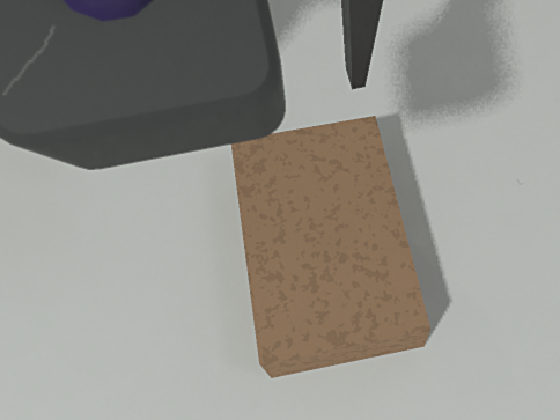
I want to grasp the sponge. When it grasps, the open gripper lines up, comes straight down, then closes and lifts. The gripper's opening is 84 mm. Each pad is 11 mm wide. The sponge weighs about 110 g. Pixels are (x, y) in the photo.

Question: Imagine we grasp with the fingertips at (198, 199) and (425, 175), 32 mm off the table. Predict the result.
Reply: The fingers miss it, and close on air.
